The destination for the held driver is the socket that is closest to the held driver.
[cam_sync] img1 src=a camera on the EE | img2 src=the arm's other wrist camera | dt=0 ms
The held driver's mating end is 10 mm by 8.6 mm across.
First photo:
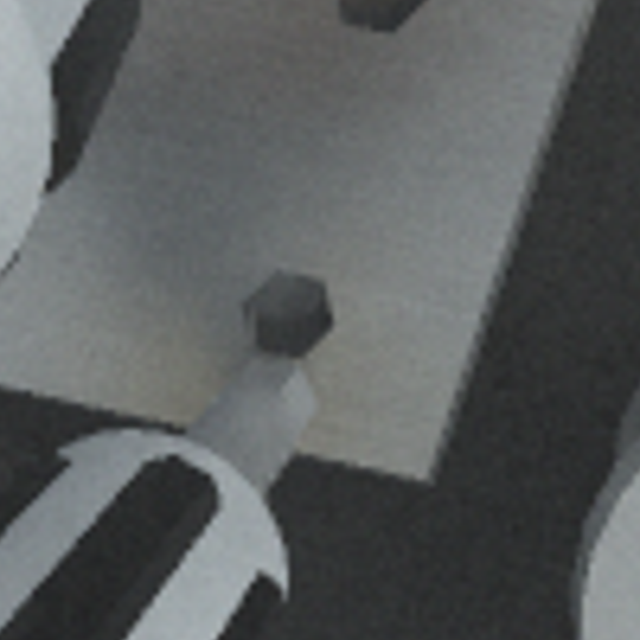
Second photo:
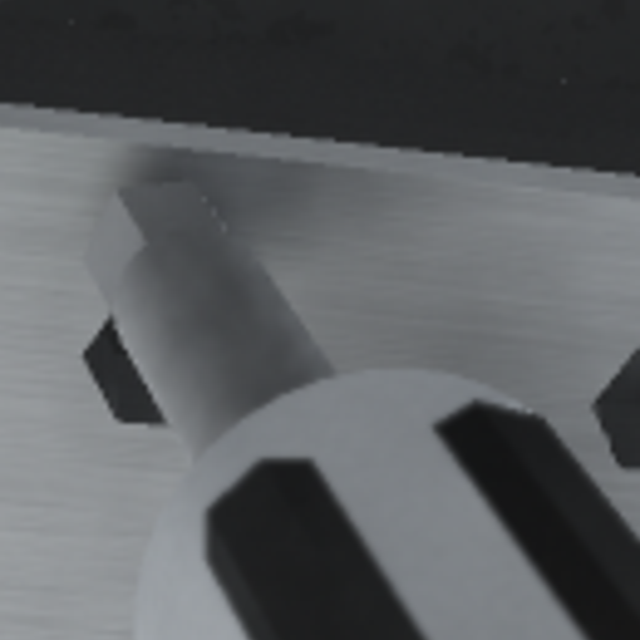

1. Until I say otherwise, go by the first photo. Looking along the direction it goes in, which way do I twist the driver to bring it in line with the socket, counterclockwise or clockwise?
Twist it 9° clockwise.
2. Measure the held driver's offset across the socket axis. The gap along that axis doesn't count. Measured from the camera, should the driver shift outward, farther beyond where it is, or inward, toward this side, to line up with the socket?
Inward
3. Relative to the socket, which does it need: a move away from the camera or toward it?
toward
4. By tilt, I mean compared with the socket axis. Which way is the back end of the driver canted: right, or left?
It's canted left.
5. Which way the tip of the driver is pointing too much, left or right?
It points too much to the right.
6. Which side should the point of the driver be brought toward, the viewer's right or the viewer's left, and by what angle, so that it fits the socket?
The viewer's left, 12°
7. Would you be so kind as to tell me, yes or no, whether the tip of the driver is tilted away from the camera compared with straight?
Yes
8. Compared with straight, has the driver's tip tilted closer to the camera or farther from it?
Farther from the camera.
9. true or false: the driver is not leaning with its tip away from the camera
false
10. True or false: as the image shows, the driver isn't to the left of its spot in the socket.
False
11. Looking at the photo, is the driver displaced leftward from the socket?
Yes
